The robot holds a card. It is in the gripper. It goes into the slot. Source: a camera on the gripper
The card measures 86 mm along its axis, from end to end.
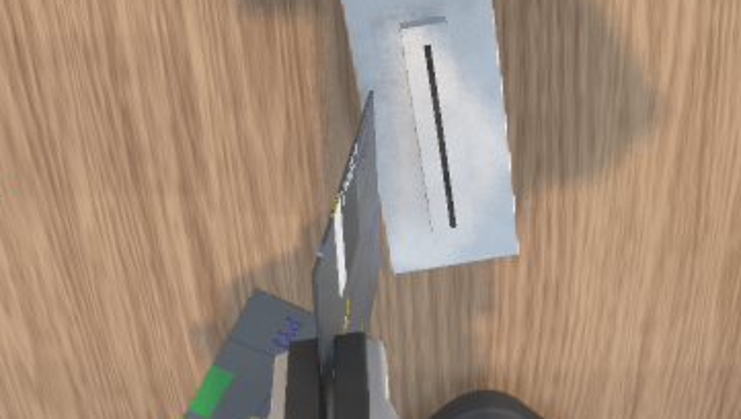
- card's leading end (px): [376, 181]
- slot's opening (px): [441, 140]
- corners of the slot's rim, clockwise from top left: [423, 47], [430, 46], [456, 225], [450, 226]
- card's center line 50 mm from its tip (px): [351, 285]
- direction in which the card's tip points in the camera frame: [0.16, -0.55, 0.82]
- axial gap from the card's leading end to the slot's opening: 1 mm
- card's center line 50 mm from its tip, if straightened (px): [386, 280]
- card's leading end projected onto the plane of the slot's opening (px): [376, 180]
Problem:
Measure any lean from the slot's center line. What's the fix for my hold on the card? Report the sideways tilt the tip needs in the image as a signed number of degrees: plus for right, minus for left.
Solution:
-9.2°
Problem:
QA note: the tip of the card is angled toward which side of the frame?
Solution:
Right
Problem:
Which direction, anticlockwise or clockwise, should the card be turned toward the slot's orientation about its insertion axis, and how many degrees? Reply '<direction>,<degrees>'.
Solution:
anticlockwise,7.0
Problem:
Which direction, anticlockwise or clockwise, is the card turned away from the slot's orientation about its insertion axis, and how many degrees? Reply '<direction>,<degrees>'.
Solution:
clockwise,7.0
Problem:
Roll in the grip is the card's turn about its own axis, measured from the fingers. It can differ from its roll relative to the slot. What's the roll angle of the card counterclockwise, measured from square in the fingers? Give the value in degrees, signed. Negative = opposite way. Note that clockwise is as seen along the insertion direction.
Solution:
-7.0
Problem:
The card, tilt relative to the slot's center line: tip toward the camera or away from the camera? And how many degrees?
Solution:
toward, 0.1°
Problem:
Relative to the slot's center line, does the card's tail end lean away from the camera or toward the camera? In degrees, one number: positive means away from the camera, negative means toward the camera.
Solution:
0.1
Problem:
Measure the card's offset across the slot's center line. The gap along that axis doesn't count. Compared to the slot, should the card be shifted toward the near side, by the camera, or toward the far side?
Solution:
Toward the near side, 8 mm.
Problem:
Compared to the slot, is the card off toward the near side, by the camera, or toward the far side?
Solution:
Toward the far side, 8 mm.
